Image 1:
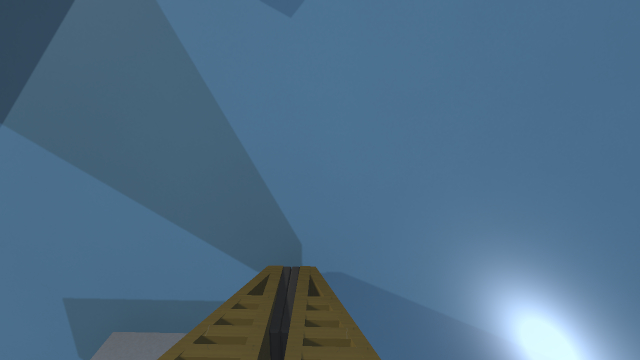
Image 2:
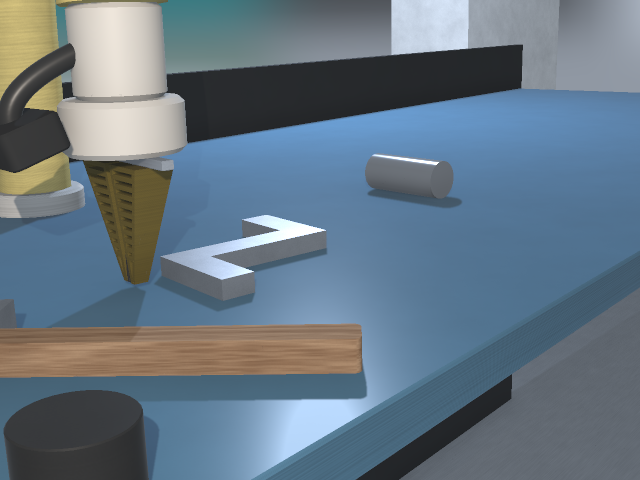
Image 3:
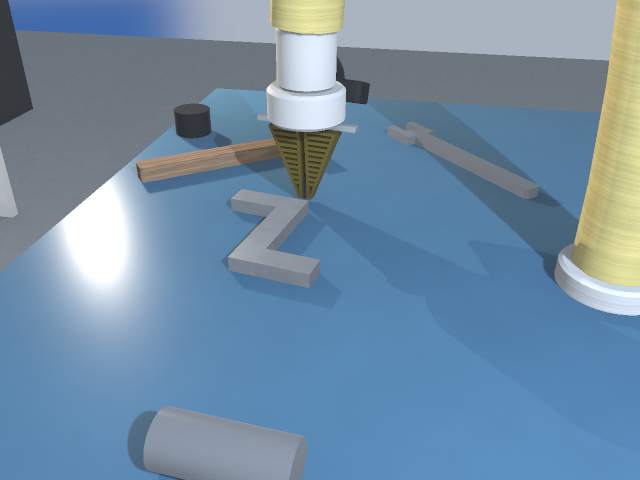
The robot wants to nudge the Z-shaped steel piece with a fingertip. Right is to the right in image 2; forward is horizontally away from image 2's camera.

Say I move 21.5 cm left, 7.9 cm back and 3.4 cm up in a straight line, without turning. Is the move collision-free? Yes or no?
Yes
